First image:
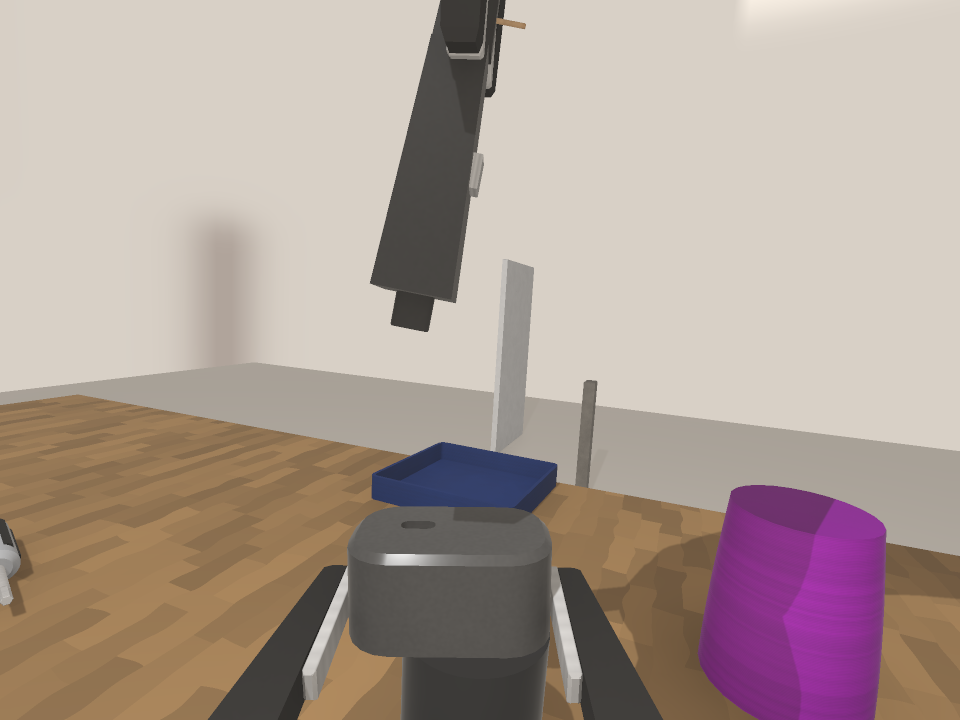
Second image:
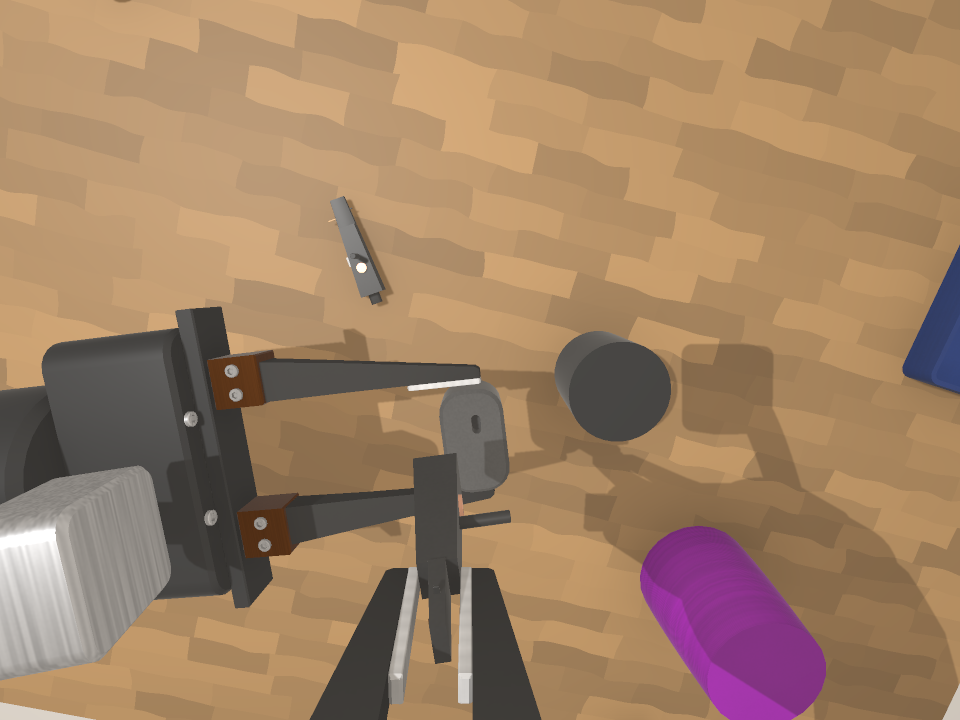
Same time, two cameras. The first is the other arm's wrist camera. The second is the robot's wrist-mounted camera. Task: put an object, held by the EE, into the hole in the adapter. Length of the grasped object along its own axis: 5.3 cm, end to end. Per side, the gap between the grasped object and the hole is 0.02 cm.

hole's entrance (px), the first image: (418, 524)
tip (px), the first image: (409, 328)
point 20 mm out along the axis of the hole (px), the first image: (417, 410)
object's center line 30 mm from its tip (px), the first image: (448, 118)
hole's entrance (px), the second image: (476, 424)
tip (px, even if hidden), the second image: (437, 465)
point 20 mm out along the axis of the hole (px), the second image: (476, 443)
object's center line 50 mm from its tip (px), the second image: (440, 630)
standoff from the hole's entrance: 34.1 mm
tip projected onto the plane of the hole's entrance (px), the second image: (445, 428)
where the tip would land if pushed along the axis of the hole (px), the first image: (411, 553)
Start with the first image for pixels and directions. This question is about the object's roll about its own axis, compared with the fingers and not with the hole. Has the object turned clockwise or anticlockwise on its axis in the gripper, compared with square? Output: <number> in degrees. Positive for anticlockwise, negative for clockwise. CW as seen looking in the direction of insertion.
+6
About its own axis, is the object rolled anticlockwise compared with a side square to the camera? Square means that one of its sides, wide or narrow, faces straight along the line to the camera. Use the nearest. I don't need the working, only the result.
no
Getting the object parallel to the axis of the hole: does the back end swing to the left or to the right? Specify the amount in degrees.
left, 11°
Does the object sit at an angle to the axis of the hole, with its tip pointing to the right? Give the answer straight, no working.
no
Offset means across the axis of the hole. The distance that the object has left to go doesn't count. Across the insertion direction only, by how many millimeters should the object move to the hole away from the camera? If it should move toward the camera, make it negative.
+9.7 mm
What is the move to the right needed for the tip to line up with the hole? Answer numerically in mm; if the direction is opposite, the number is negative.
+1.2
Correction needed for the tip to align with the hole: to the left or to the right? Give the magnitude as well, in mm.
right, 1.2 mm
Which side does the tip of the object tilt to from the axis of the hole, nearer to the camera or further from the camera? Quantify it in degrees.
nearer, 2°
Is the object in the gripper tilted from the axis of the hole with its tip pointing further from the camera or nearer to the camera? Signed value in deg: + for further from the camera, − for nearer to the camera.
-2
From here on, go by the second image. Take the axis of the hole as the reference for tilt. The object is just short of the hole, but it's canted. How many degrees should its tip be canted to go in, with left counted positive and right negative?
-5°
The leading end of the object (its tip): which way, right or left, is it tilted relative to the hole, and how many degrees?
Left, 5°
